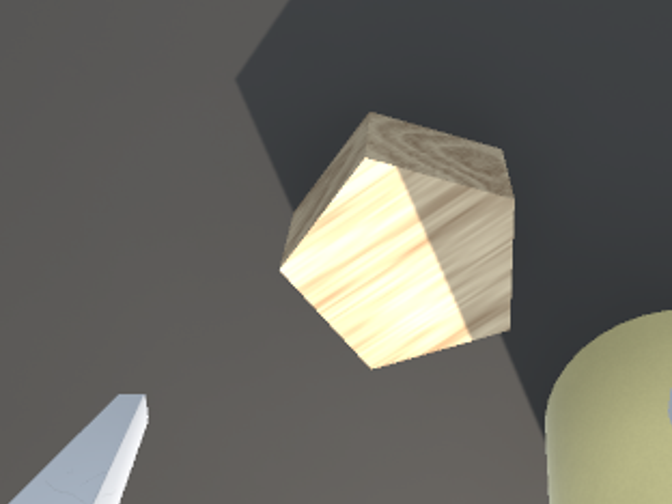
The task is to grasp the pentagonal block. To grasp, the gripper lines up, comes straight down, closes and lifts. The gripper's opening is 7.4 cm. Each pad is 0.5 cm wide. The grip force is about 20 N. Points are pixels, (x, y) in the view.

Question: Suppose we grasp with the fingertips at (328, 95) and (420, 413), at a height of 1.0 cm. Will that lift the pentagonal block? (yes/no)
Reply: yes
